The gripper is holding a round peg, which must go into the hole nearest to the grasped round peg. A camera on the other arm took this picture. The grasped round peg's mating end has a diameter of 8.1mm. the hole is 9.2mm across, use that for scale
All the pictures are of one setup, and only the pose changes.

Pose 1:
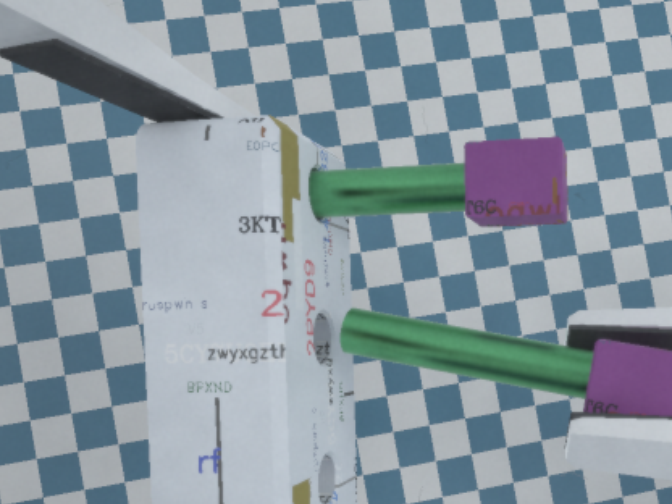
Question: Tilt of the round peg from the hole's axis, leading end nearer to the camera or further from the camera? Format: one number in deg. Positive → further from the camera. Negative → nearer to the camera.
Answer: 3
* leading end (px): (350, 330)
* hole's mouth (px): (324, 338)
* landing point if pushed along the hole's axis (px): (320, 331)

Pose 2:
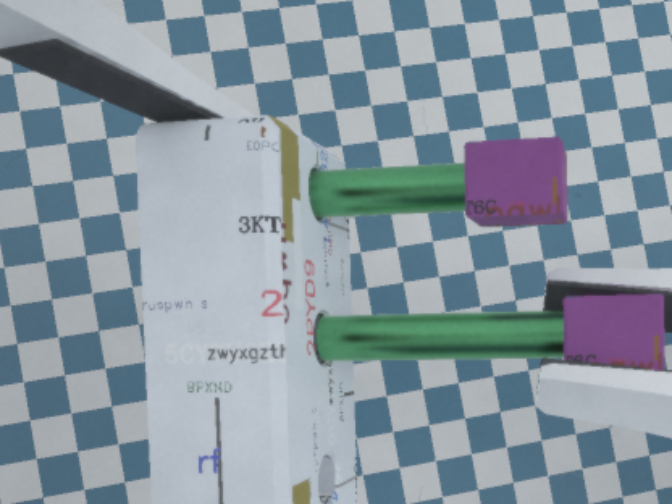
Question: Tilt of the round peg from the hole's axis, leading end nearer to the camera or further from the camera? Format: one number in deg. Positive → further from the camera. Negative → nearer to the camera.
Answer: 0
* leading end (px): (325, 338)
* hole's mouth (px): (324, 338)
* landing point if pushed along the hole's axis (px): (324, 338)

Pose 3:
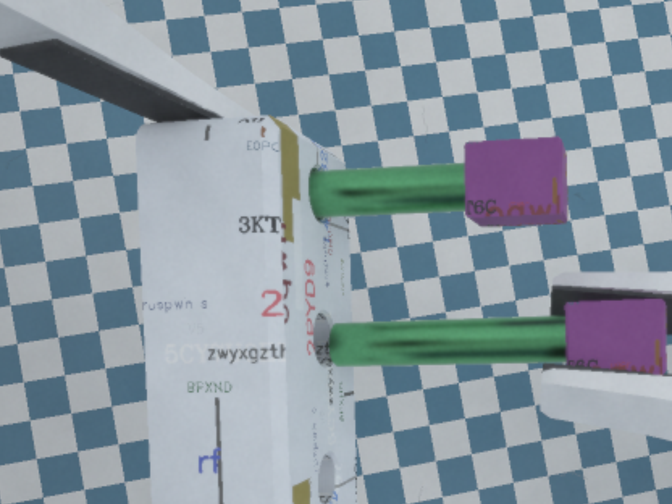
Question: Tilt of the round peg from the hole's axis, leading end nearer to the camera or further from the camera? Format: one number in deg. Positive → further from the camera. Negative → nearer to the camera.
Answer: 4
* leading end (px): (338, 344)
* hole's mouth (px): (324, 338)
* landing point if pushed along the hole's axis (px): (334, 344)

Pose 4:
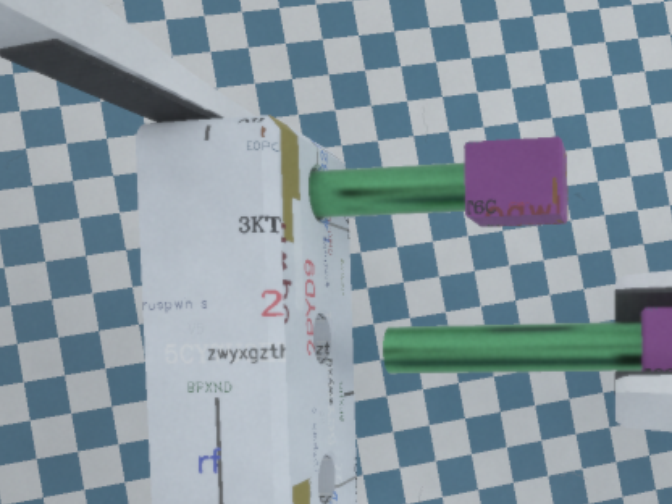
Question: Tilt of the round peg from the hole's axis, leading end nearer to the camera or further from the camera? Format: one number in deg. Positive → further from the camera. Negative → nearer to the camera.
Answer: 0
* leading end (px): (390, 350)
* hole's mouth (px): (324, 338)
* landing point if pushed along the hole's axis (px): (320, 351)
